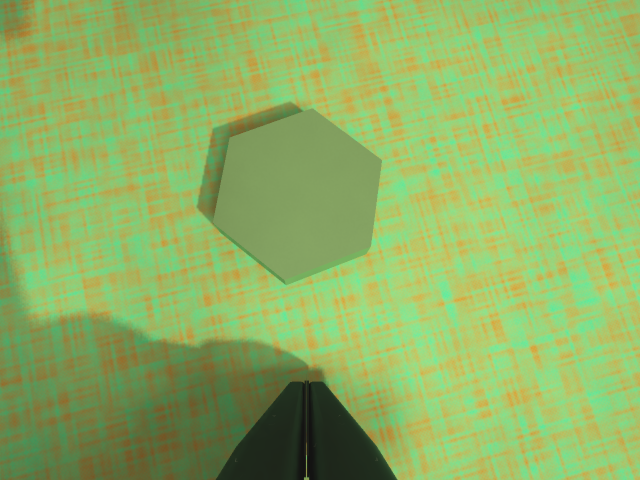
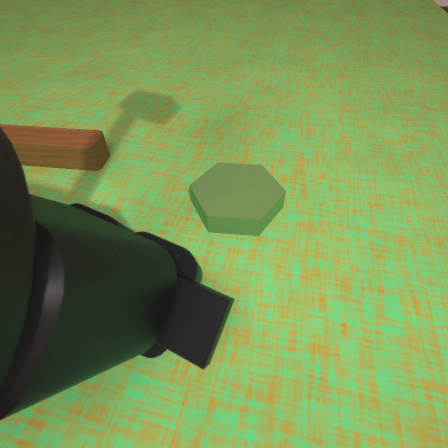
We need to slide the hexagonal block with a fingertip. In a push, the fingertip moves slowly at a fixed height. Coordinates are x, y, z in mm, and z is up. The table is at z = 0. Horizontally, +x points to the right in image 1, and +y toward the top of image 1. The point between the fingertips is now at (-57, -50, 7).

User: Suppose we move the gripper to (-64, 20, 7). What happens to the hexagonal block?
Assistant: It slides, and turns clockwise by about 20° (seen from above).

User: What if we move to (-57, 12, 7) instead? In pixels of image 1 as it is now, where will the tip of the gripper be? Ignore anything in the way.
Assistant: (307, 214)
